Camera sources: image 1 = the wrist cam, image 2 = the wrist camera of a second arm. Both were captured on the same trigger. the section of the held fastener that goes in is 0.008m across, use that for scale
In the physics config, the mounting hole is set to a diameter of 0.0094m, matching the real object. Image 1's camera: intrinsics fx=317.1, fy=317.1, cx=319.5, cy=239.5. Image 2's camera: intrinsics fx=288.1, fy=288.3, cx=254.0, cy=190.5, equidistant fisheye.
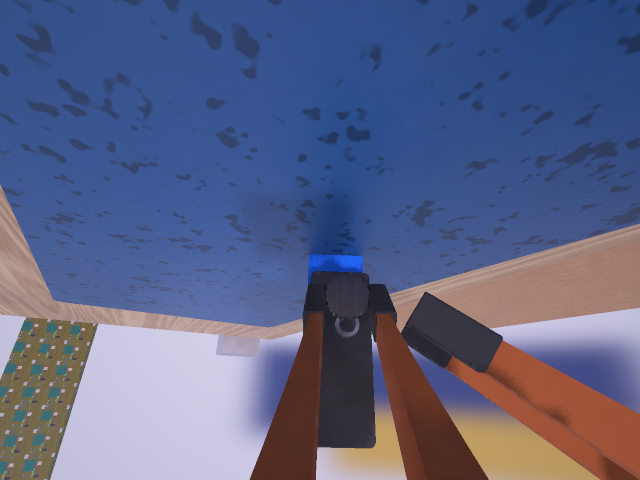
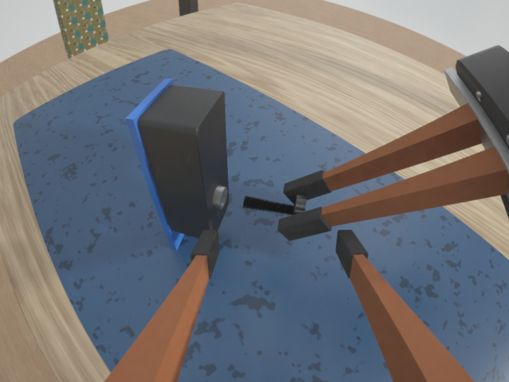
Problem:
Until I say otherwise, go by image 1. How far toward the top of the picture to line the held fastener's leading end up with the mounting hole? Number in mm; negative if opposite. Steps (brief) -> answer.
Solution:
Tip at (343, 312), mounting hole at (347, 323)
Gap along the axis ≈ 11.4 mm
Pushed straight in, it lands at (340, 316)
Its miss has a component of 6.9 px toward the top of the picture
Scale that way ≈ 1.81 px/mm
Offset = 6.9 / 1.81 = 3.8 mm
Final answer: -3.8

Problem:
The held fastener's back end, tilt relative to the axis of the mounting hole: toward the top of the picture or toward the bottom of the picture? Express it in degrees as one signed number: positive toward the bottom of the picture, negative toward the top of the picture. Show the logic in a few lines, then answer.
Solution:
Tip at (343, 312)
30 mm back along its center line: (346, 298)
If it were straight, that would be at (350, 298)
The difference has a component of 0.2 px toward the top of the picture
At about 2.23 px/mm, that's 0.2 / 2.23 = 0.1 mm
Its back end leans asin(0.1 / 30) = 0° that way
Final answer: 0

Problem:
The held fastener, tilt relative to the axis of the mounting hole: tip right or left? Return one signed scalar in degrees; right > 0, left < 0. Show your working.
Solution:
Tip at (343, 312)
30 mm back along its center line: (346, 298)
If it were straight, that would be at (350, 298)
The difference has a component of 4.1 px left
At about 2.24 px/mm, that's 4.1 / 2.24 = 1.8 mm
Its back end leans asin(1.8 / 30) = 3° that way, so its tip points right
Final answer: 3
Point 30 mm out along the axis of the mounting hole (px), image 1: (355, 312)
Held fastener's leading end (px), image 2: (244, 201)
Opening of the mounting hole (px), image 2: (223, 198)
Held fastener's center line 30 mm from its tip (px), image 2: (293, 210)
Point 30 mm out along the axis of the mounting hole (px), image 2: (273, 209)
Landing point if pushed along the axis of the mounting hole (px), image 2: (226, 197)
